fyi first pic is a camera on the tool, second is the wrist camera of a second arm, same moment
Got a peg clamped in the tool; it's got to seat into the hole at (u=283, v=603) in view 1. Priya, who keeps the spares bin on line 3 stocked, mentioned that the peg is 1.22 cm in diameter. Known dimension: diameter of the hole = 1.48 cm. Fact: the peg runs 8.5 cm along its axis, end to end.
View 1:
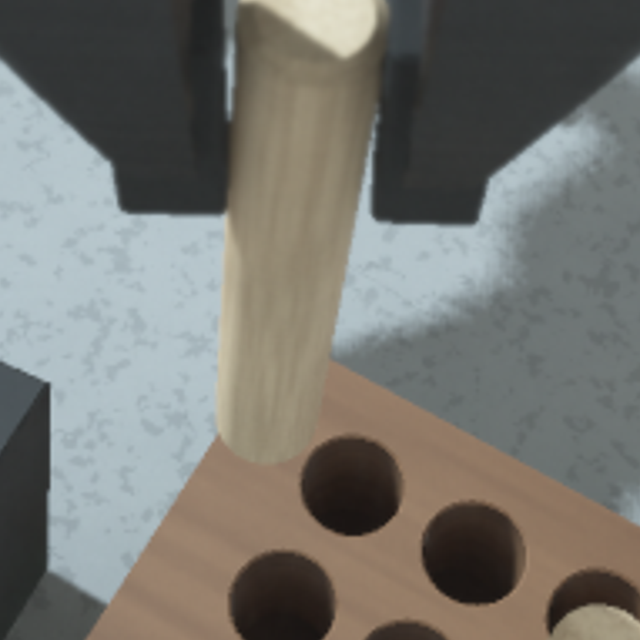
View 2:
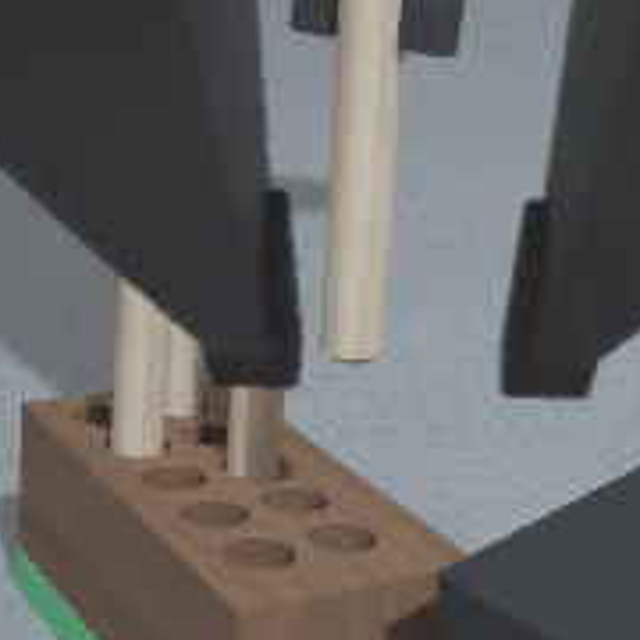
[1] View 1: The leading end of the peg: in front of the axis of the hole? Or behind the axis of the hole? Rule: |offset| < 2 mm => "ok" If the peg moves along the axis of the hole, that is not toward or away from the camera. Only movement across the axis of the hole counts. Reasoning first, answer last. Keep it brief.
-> View 1: tip at (266,419), hole at (283,603)
View 2: tip at (350,356), hole at (342,535)
Let g be the gap along the axis, d the offset away from view 1's camera, and s the offset to the right in view 1
s ≈ -2.7 mm
In view 1 it looks 21.3 mm out along the axis: 0.26 g + 0.96 d + 0.02 s = 21.3
In view 2 it looks 34.5 mm out along the axis: 0.9 g - 0.39 d + 0.19 s = 34.5
Solving: g = 43.4 mm, d = 10.5 mm
Answer: behind
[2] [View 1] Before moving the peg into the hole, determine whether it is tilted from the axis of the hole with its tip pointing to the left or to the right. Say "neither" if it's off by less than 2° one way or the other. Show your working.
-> Tip at (266,419)
50 mm back along its center line: (289,223)
If it were straight, that would be at (266,227)
The difference has a component of 22.8 px to the right
At about 10.56 px/mm, that's 22.8 / 10.56 = 2.2 mm
Its tail end leans asin(2.2 / 50) = 3° that way, so its tip points to the left
Answer: left
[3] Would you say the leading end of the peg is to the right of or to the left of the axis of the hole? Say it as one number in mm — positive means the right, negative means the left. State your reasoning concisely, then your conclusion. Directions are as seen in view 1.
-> Tip at (266,419), hole at (283,603)
Gap along the axis ≈ 43.3 mm
Pushed straight in, it lands at (265,530)
Its miss has a component of 19.2 px to the left
Scale that way ≈ 7.12 px/mm
Offset = 19.2 / 7.12 = 2.7 mm
Answer: -2.7
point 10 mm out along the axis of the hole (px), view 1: (284,583)
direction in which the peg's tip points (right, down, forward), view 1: [-0.08, 0.50, 0.86]
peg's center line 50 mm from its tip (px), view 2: (366,98)
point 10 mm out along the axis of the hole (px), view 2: (346,492)
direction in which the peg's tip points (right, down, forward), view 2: [-0.07, 0.95, 0.30]
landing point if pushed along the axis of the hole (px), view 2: (329,557)
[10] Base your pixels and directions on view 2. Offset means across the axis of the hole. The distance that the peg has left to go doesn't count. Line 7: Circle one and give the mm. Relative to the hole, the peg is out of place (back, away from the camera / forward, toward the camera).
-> Forward, toward the camera, 10.5 mm
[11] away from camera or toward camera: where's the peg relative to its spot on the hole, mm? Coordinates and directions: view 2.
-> toward camera, 10.5 mm
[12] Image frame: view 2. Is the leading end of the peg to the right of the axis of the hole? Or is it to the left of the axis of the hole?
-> left
